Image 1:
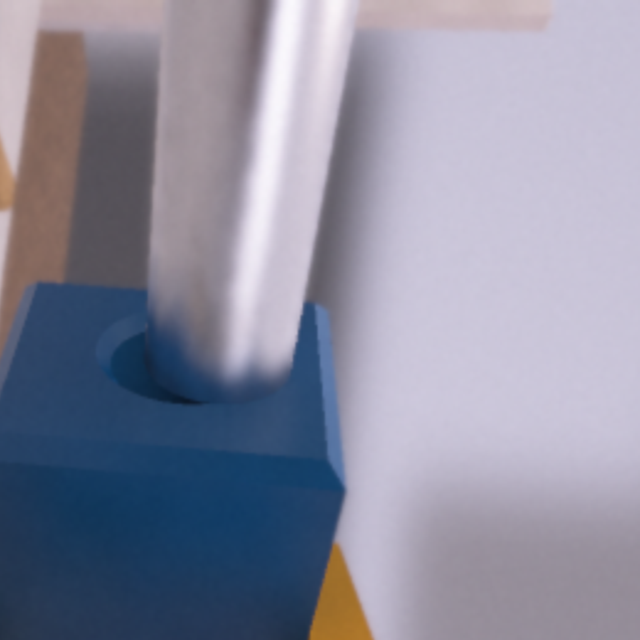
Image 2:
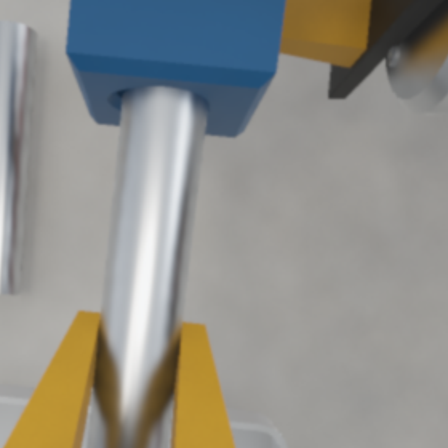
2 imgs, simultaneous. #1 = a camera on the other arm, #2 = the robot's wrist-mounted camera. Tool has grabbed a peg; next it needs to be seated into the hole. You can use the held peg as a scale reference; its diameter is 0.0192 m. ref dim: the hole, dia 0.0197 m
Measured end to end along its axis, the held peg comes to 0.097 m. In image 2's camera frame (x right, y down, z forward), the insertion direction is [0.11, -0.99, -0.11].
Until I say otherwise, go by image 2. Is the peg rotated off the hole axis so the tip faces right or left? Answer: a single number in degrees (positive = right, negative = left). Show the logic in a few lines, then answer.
Tip at (165, 101)
50 mm back along its center line: (140, 324)
If it were straight, that would be at (140, 324)
The difference has a component of 0.0 px right
At about 4.31 px/mm, that's 0.0 / 4.31 = 0.0 mm
Its back end leans asin(0.0 / 50) = 0° that way
Answer: 0
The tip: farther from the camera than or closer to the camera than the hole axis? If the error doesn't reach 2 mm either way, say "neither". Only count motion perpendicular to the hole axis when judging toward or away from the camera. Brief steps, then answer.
Image 2: tip at (165, 101), hole at (158, 105)
Image 1: tip at (217, 361), hole at (184, 353)
Let g be the gap along the axis, d the offset away from image 2's camera, and s the offset to the right in image 2
s ≈ 1.6 mm
In image 2 it looks -1.1 mm out along the axis: 0.96 g + 0.28 d = -1.1
In image 1 it looks 4.3 mm across the axis (right is positive): -1.0 d - 0.03 s = 4.3
Solving: g = 0.1 mm, d = -4.3 mm
Answer: Closer
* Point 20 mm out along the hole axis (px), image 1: (198, 202)
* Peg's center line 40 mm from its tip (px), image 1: (258, 12)
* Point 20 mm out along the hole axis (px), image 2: (148, 193)
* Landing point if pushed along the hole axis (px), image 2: (165, 100)
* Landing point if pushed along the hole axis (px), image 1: (217, 362)
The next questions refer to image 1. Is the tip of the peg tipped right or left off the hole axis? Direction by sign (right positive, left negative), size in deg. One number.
0
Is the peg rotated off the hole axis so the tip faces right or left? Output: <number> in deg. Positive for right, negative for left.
0
